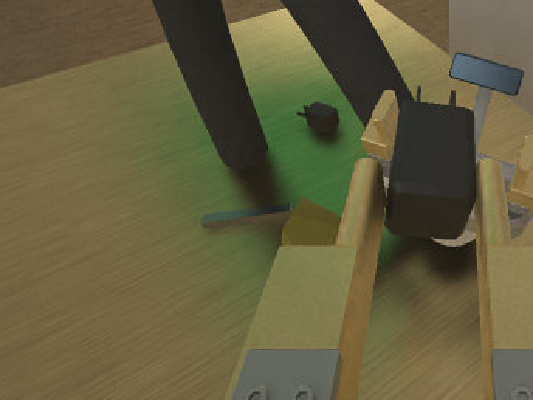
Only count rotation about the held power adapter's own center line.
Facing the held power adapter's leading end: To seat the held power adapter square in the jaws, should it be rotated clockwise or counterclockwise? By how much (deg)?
9° clockwise
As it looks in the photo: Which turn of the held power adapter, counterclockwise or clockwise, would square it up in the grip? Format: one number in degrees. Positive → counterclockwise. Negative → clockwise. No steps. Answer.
+9
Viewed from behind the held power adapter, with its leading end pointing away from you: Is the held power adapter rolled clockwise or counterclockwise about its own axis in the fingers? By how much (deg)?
9° clockwise
